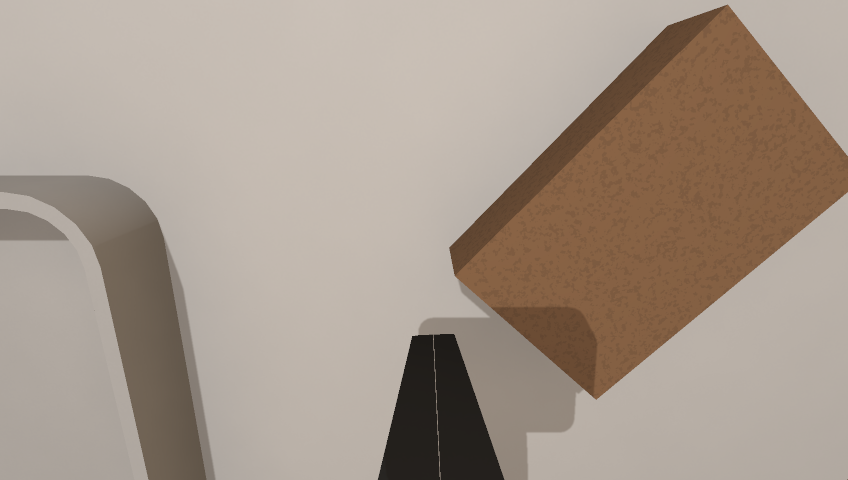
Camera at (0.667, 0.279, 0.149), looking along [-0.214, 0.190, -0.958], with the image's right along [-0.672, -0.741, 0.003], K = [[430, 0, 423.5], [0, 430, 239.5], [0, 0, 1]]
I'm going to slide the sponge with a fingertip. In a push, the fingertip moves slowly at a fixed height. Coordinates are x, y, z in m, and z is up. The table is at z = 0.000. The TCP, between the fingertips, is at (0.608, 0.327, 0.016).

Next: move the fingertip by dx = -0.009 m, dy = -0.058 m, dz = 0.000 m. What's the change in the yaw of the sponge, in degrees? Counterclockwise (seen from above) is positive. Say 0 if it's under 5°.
0
